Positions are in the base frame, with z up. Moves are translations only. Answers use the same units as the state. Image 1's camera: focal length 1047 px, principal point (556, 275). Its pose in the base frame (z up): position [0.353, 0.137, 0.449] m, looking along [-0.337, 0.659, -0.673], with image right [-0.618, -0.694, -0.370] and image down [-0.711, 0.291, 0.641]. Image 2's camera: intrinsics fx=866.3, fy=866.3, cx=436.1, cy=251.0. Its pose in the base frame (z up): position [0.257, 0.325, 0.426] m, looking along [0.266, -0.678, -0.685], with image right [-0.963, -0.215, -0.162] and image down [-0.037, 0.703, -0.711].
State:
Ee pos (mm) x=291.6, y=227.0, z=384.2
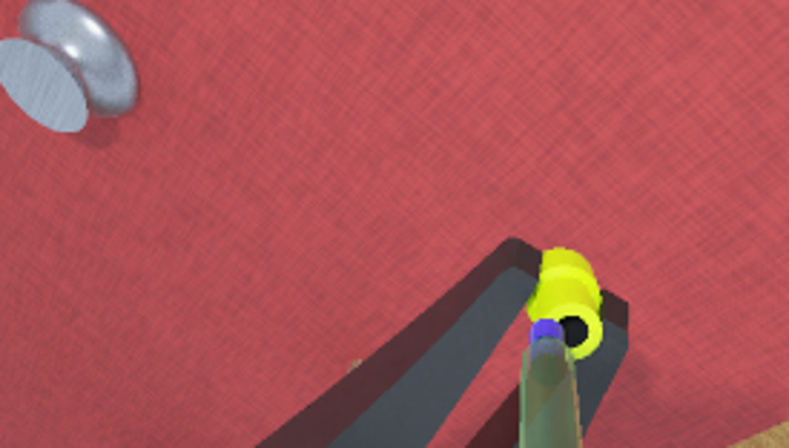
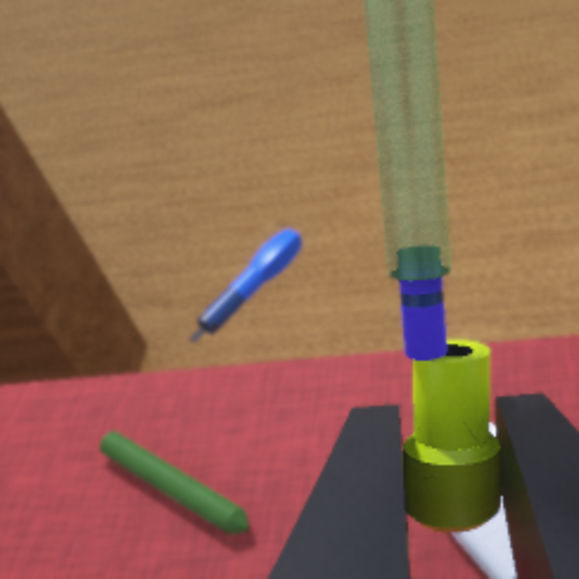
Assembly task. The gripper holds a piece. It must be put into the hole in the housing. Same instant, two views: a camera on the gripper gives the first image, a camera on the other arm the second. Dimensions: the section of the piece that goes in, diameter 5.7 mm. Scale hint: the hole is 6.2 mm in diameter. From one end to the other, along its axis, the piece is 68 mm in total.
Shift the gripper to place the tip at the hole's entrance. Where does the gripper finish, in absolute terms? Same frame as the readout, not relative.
x=289.0, y=224.6, z=382.2
